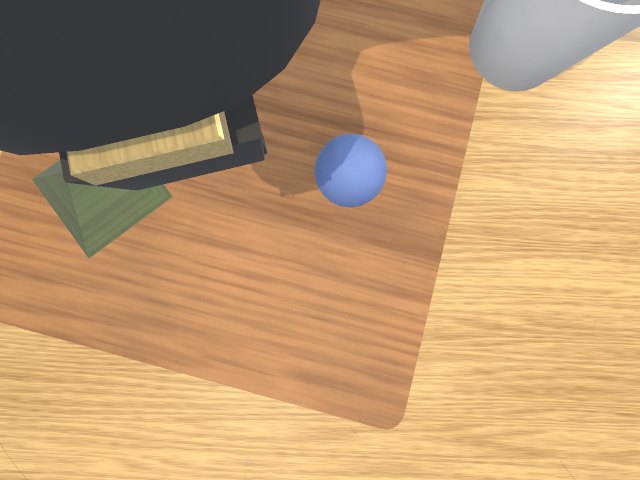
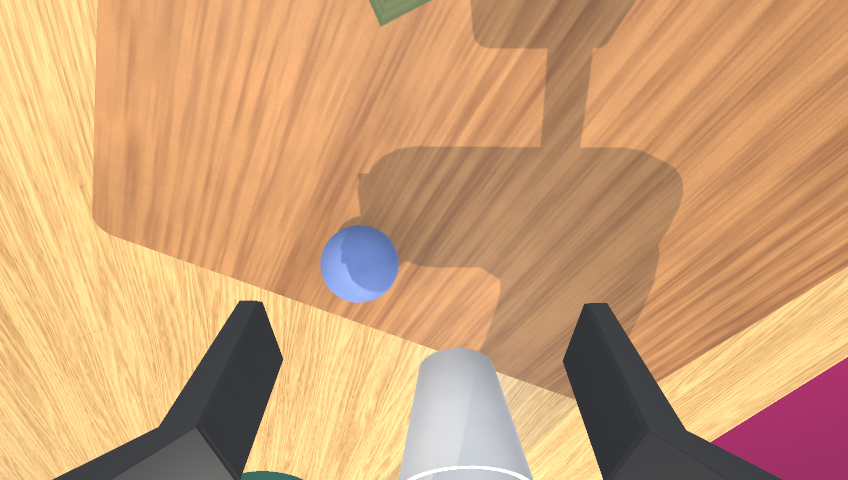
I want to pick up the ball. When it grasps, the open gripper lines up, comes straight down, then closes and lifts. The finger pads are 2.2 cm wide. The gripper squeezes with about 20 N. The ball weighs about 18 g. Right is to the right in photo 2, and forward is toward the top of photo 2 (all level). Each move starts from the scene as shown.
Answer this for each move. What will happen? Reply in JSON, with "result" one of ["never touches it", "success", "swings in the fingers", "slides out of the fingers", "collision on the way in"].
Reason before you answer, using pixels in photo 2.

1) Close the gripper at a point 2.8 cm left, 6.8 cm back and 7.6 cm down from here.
Open fingertips: [299, 301] and [441, 301]
Their height above the table: 2.5 cm
Way in: clear.
The fingers overlap it by 1.1 cm from their tips.
They meet a corner or a slope.
That's too steep for friction to hold.
Answer: {"result": "slides out of the fingers"}

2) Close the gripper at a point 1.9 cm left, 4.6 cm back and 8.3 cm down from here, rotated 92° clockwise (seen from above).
Open fingertips: [386, 311] and [384, 196]
Their height above the table: 1.8 cm
Way in: clear.
The fingers overlap it by 2.0 cm from their tips.
Width at the pads: 3.8 cm
Once gripped, the pads press on it head-on.
Weight: about 18 g
Center of mass: [360, 263], 1.1 cm horizontally from the middle of where it's gripped
The pads can hold that.
Answer: {"result": "success"}

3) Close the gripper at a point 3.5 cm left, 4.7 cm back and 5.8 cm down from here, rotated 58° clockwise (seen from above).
Open fingertips: [286, 240] and [391, 342]
Their height above the table: 4.3 cm
Way in: clear.
Between the pads: nothing. They close 0.4 cm short of it.
Answer: {"result": "never touches it"}
